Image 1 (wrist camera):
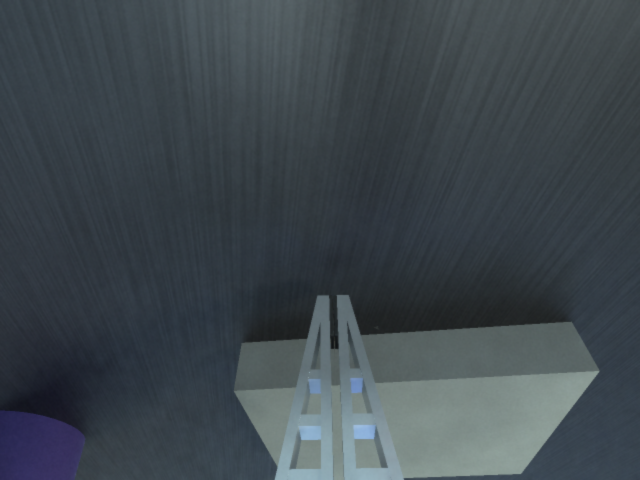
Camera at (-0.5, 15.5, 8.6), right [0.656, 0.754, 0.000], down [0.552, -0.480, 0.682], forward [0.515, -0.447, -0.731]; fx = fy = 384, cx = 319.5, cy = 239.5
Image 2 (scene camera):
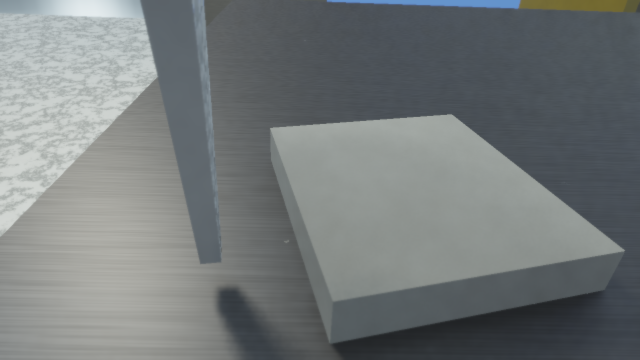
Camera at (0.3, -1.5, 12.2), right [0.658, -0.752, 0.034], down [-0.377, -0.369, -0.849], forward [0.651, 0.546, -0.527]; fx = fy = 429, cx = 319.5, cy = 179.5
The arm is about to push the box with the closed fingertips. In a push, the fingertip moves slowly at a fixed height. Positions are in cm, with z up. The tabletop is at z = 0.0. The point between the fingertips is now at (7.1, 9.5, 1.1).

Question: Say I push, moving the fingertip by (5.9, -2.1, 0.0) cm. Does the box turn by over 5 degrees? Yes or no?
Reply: No

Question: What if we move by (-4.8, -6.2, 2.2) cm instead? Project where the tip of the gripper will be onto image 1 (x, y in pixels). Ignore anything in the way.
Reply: (55, 375)

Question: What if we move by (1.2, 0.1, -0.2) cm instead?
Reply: (358, 315)

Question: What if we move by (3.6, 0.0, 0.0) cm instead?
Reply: (397, 349)

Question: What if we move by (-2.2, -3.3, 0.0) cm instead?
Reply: (210, 312)
